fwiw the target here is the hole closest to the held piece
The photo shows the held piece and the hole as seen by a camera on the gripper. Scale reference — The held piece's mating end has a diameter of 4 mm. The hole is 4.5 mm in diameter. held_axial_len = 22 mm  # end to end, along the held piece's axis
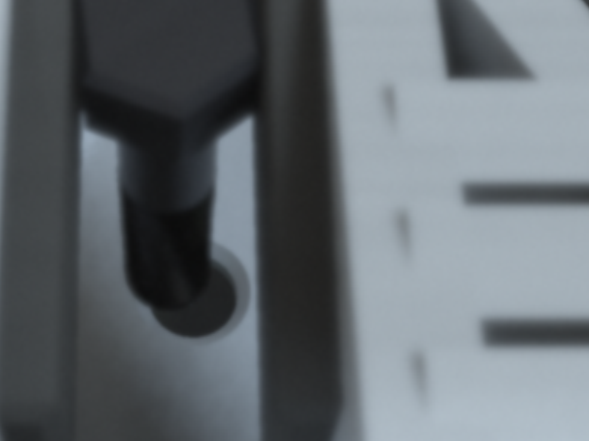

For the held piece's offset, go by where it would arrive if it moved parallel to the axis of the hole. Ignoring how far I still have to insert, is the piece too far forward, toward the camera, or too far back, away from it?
It's too far forward.
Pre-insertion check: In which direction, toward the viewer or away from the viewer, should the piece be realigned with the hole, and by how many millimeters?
Away from the viewer, 2.1 mm
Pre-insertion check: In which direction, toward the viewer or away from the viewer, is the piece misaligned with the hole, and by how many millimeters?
Toward the viewer, 2.1 mm
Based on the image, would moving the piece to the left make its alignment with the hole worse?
Yes
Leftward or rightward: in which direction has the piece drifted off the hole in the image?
Leftward
